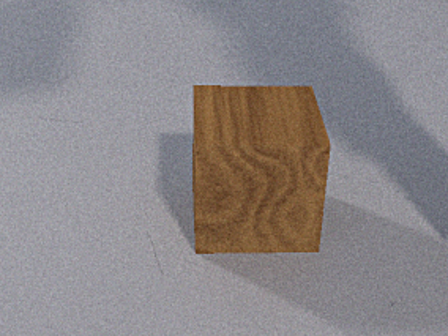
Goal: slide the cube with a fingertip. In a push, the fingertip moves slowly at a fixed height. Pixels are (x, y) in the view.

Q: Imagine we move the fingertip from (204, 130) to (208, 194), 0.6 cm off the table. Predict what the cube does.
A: It slides, and turns counterclockwise by about 35° (seen from above).
